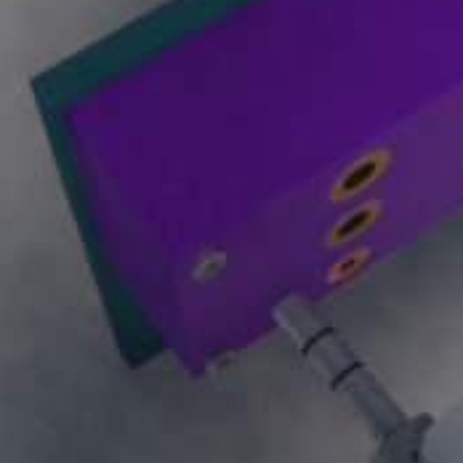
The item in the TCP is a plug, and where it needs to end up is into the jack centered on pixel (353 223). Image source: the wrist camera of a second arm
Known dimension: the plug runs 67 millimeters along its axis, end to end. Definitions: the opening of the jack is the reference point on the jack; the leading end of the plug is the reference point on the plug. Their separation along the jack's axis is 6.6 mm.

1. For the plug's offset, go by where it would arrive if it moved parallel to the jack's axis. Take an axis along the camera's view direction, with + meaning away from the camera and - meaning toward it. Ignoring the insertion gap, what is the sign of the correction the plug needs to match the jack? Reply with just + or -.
+
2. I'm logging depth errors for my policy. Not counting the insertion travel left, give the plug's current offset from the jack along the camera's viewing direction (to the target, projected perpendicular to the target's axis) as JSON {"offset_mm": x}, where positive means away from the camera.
{"offset_mm": -10.5}
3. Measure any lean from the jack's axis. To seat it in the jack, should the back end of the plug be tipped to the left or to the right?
left
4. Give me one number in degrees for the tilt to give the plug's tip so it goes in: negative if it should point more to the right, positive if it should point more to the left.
-2°
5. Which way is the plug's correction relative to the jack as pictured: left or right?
Right
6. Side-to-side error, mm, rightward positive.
-17.1 mm
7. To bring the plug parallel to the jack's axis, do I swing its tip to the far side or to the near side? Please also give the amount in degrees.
near side, 2°
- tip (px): (284, 300)
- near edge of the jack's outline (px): (349, 218)
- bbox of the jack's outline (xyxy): [337, 210, 368, 236]
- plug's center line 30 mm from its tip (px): (399, 438)
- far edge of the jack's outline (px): (356, 228)
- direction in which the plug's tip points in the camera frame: [-0.60, -0.71, 0.37]
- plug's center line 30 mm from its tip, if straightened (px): (394, 444)
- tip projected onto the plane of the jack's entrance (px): (261, 269)
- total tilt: 3°
